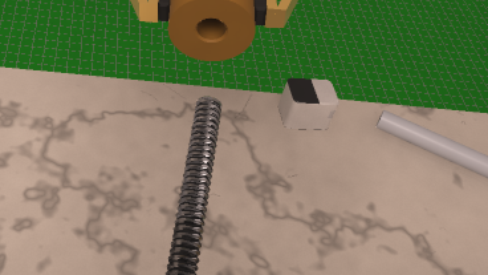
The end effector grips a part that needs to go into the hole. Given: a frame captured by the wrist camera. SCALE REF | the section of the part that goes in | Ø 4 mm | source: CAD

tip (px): (209, 103)
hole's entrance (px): (211, 30)
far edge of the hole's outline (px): (211, 41)
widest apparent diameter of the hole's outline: 29 px
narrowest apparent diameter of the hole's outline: 21 px
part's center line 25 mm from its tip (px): (182, 267)
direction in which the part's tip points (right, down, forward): [0.20, -0.74, 0.64]
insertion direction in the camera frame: [0.09, -0.66, 0.75]
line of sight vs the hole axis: 43 deg
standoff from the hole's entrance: 14.7 mm
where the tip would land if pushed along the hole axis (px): (211, 35)
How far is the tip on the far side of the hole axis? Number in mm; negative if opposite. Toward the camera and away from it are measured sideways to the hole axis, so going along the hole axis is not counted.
+1.1
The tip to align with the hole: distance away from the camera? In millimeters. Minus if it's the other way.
-1.1
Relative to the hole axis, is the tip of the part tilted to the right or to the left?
right
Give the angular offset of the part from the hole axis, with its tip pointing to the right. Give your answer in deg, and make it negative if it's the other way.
+7
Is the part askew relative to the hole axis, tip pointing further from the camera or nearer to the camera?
nearer
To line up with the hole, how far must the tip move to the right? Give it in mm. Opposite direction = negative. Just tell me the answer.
0.0
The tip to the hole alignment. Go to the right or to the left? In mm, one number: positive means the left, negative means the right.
0.0
